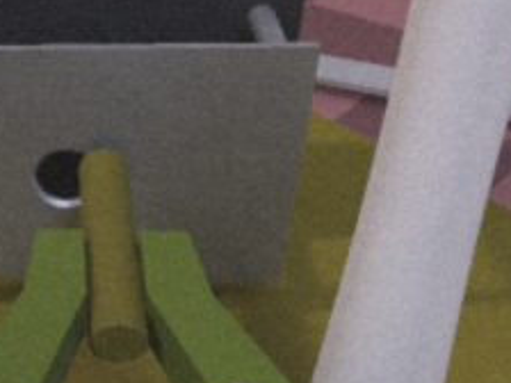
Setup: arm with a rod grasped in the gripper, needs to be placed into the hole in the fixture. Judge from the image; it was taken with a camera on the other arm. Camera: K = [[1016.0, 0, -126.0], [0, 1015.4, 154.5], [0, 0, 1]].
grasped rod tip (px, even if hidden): [103, 167]
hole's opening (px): [66, 178]
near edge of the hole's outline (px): [64, 152]
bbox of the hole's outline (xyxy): [35, 153, 97, 203]
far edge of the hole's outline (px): [67, 203]
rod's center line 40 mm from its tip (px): [114, 304]
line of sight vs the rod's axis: 34°
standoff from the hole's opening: 1.4 mm
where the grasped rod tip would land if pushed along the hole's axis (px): [102, 163]
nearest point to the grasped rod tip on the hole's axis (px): [66, 182]
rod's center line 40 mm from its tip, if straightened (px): [114, 302]
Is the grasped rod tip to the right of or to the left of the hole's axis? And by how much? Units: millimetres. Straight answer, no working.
right, 7.3 mm
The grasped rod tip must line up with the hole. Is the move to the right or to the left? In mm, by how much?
left, 7.3 mm
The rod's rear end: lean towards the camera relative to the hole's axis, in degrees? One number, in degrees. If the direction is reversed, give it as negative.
0
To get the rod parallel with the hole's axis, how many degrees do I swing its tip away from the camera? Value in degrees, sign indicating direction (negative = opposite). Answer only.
0
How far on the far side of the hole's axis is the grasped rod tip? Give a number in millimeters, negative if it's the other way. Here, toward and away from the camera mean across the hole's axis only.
-3.2
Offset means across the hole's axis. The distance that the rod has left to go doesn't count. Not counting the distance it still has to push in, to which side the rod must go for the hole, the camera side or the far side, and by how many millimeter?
To the far side, 3.2 mm.
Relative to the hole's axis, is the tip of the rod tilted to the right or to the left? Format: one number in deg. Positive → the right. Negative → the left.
0
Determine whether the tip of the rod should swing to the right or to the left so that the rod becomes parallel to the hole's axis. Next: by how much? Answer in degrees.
0°
